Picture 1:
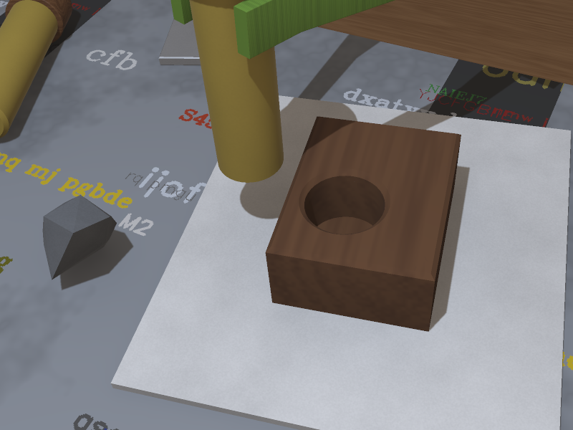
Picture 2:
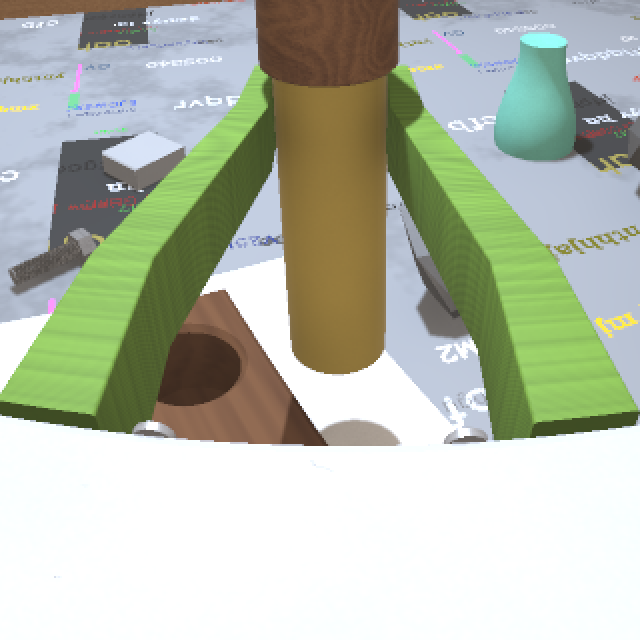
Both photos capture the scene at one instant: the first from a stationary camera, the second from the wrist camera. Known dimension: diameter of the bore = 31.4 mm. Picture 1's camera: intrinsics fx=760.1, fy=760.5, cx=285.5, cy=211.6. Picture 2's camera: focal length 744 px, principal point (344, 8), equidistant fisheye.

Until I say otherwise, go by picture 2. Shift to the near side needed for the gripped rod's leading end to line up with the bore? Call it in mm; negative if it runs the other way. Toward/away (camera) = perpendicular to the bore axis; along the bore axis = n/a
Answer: 1.7

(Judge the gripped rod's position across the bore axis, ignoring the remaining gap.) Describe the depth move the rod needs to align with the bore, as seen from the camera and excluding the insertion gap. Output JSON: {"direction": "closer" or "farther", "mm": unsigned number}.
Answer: {"direction": "closer", "mm": 1.7}

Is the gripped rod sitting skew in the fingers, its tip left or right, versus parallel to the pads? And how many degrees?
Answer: right, 1 degree

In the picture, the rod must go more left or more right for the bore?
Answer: More left

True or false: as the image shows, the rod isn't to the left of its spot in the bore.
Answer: True

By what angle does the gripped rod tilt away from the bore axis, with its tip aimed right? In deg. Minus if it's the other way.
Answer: 1
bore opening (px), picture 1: (344, 200)
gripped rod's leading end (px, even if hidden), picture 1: (251, 162)
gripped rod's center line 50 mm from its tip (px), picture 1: (238, 63)
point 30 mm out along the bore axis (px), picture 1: (343, 142)
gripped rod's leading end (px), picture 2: (338, 347)
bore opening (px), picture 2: (186, 362)
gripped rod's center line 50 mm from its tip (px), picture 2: (333, 203)
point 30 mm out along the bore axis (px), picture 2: (173, 281)
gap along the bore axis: 0.4 mm
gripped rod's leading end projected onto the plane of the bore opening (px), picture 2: (338, 348)
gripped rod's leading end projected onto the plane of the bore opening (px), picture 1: (251, 163)
